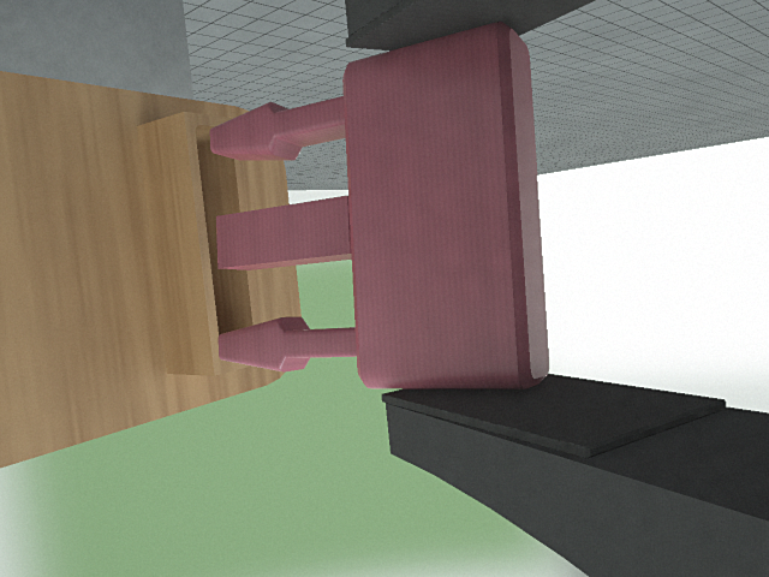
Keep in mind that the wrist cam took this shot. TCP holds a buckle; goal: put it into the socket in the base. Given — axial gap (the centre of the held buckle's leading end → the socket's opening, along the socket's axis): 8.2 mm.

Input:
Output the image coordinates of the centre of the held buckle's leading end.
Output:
[230, 244]

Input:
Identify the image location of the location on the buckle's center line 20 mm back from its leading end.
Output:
[356, 227]

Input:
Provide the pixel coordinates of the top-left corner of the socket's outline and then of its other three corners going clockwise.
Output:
[194, 124], [230, 128], [256, 354], [221, 362]

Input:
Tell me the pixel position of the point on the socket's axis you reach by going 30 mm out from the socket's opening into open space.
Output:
[389, 223]

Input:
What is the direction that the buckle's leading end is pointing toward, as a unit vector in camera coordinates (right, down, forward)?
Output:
[-0.88, 0.07, 0.48]

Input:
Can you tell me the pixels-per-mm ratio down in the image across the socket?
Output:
6.7

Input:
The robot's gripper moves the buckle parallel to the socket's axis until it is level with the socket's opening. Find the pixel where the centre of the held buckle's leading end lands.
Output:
[191, 249]

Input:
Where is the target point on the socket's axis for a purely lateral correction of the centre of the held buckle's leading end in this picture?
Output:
[265, 238]

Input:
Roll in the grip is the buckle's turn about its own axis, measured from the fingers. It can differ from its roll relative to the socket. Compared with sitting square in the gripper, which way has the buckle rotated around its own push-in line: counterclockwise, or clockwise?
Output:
It has rotated clockwise, by 7 degrees.

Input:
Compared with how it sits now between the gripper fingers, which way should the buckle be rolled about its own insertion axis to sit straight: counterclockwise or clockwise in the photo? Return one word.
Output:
counterclockwise

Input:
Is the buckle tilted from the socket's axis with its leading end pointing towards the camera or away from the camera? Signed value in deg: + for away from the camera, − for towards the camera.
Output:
-7

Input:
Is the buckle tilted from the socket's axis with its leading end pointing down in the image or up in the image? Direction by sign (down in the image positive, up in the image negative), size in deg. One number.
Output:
0

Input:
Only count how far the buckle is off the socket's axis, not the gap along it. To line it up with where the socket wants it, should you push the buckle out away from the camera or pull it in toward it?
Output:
Push out

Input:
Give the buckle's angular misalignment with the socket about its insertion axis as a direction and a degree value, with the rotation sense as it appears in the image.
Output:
clockwise 7 deg

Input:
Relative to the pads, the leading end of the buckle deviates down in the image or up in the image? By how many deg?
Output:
Down, 1°

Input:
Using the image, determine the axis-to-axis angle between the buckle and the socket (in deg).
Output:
7°
